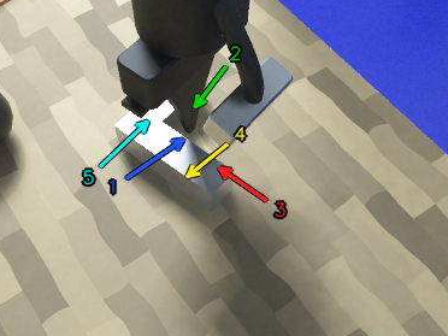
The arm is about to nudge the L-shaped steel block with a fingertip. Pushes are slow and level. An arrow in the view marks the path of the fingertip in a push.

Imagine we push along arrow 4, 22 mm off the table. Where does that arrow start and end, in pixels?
From [226, 144] to [188, 175]

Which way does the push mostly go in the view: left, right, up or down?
left

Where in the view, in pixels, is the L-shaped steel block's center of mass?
[173, 136]

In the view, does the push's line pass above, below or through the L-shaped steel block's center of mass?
Below it

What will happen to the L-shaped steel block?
It slides, and turns clockwise by about 25° (seen from above).
